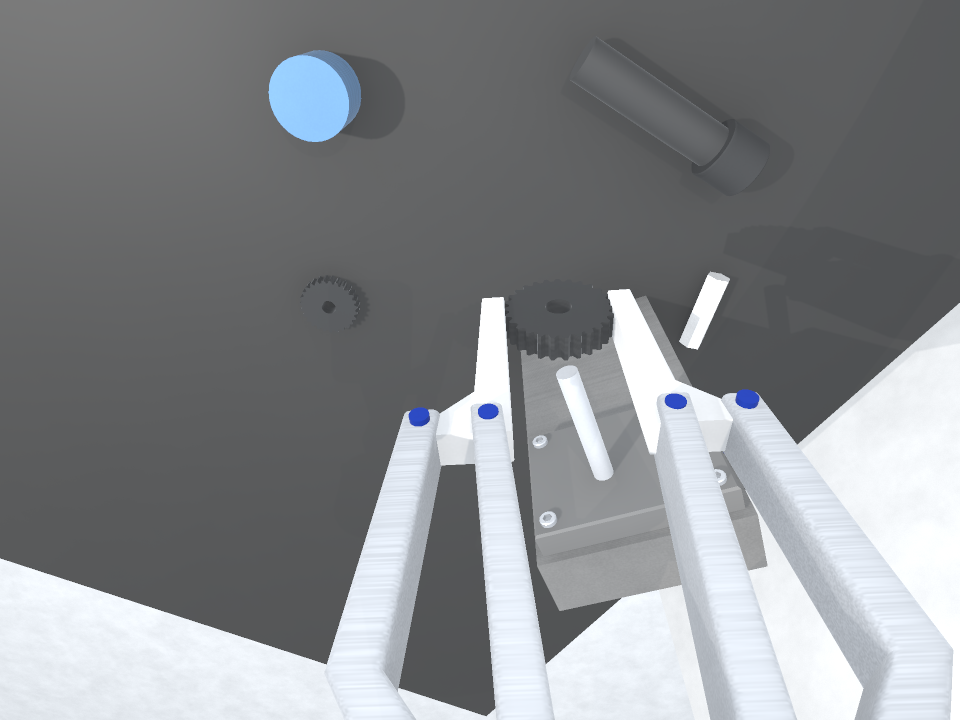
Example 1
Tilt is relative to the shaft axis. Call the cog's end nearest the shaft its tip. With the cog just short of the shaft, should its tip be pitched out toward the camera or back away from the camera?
Out toward the camera
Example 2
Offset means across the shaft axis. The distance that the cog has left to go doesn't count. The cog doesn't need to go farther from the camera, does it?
Yes, it does.
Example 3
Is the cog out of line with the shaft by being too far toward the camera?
Yes
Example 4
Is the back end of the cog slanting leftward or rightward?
It slants rightward.
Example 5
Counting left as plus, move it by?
2 mm
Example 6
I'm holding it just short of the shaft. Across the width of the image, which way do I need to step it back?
To the left.
